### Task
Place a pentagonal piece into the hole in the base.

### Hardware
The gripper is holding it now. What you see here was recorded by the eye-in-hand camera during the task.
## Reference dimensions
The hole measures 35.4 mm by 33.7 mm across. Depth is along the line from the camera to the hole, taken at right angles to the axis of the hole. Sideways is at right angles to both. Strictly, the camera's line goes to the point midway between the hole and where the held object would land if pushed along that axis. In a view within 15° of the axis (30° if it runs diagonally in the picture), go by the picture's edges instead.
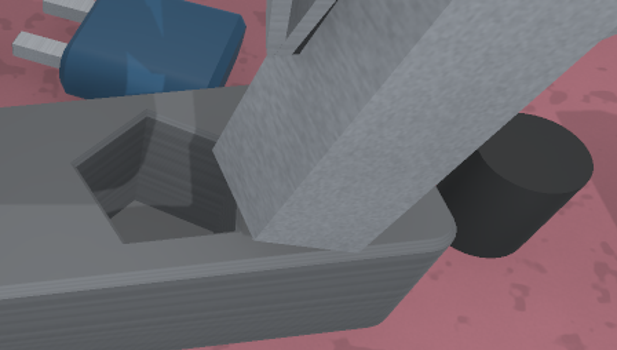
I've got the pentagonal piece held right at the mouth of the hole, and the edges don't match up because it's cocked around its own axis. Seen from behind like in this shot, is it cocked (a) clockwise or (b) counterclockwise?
a
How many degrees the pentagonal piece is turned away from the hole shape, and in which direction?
8.3° clockwise
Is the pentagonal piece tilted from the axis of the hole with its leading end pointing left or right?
left
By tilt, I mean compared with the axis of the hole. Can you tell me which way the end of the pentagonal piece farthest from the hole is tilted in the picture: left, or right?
Right
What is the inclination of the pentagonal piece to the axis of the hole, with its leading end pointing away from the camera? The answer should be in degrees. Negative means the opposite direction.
1.1
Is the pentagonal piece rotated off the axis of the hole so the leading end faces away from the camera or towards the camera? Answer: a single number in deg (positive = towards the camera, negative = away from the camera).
-1.1
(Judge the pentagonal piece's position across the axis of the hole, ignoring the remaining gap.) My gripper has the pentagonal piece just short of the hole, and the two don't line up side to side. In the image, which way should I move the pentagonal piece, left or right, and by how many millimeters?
Left, 25.3 mm
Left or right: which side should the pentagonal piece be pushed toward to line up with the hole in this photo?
left
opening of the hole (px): (165, 175)
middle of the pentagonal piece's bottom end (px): (296, 183)
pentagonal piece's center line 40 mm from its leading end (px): (439, 9)
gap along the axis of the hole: 3.2 mm
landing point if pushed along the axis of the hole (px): (291, 194)
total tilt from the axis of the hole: 11.0°
